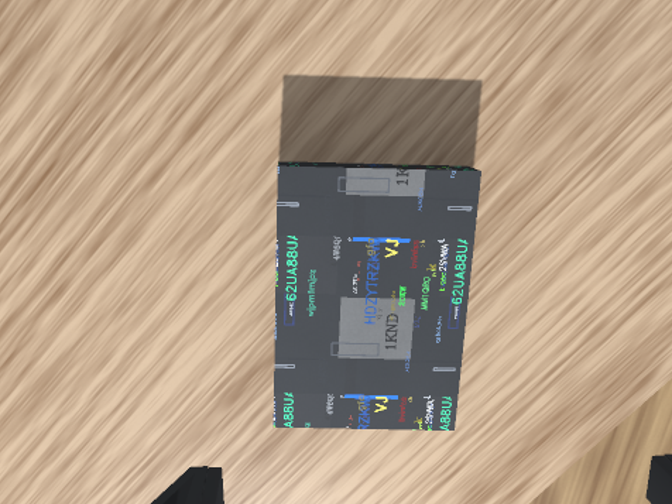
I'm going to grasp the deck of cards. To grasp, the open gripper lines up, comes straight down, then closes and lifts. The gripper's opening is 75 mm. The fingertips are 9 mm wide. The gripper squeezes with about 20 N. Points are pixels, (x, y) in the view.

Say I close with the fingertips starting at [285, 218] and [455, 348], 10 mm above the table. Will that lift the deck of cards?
No
